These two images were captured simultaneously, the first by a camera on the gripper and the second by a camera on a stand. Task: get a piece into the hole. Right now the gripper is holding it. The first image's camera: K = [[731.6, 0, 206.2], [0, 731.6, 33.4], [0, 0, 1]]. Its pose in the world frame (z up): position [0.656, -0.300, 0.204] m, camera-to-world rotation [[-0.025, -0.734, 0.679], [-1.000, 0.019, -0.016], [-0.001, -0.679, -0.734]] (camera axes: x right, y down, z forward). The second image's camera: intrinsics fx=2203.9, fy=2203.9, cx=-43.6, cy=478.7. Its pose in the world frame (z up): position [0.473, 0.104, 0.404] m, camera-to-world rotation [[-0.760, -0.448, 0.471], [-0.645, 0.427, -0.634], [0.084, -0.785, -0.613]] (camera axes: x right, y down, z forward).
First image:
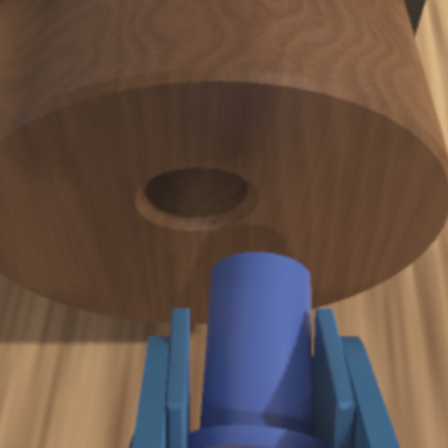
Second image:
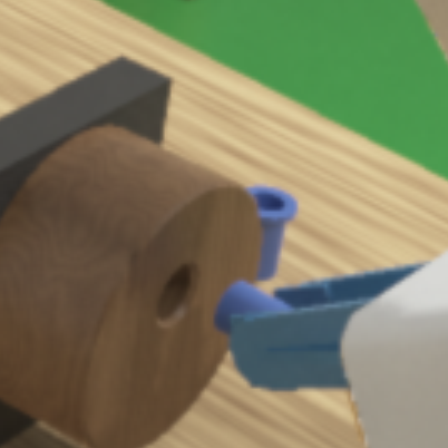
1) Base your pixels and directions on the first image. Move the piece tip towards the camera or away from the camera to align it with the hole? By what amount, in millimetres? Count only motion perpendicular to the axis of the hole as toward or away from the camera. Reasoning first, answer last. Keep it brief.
The first image: leading end at (260, 276), hole at (197, 201)
The second image: leading end at (232, 306), hole at (178, 295)
Let g be the gap along the axis, d the offset away from the first image's camera, and s the offset to the right in the first image
s ≈ 8.5 mm
In the first image it looks 10.4 mm out along the axis: 0.87 g + 0.5 d - 0.02 s = 10.4
In the second image it looks -3.5 mm across the axis (down is positive): 0.78 d - 0.63 s = -3.5
Solving: g = 10.8 mm, d = 2.4 mm
=> 2.4 mm towards
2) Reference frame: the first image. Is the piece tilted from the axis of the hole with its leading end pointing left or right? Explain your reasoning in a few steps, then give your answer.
Leading end at (260, 276)
20 mm back along its center line: (256, 433)
If it were straight, that would be at (272, 436)
The difference has a component of 16.4 px left
At about 8.33 px/mm, that's 16.4 / 8.33 = 2.0 mm
Its rear end leans asin(2.0 / 20) = 6° that way, so its leading end points right
=> right
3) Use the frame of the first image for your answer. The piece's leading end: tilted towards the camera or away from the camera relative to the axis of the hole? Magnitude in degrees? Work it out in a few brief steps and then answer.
Leading end at (260, 276)
20 mm back along its center line: (256, 433)
If it were straight, that would be at (272, 436)
The difference has a component of 1.7 px towards the camera
At about 2.29 px/mm, that's 1.7 / 2.29 = 0.7 mm
Its rear end leans asin(0.7 / 20) = 2° that way, so its leading end points away from the camera
=> 2° away
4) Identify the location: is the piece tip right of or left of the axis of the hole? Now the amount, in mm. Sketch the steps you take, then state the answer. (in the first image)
Leading end at (260, 276), hole at (197, 201)
Gap along the axis ≈ 10.9 mm
Pushed straight in, it lands at (255, 206)
Its miss has a component of 57.7 px right
Scale that way ≈ 6.76 px/mm
Offset = 57.7 / 6.76 = 8.5 mm
=> 8.5 mm right
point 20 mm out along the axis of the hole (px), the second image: (244, 328)
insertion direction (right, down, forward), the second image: [-0.76, -0.45, 0.47]
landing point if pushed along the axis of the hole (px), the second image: (196, 288)
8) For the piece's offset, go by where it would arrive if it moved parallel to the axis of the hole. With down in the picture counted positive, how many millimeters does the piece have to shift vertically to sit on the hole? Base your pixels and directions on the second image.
3.5 mm
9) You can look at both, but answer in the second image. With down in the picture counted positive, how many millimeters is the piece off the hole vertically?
-3.5 mm
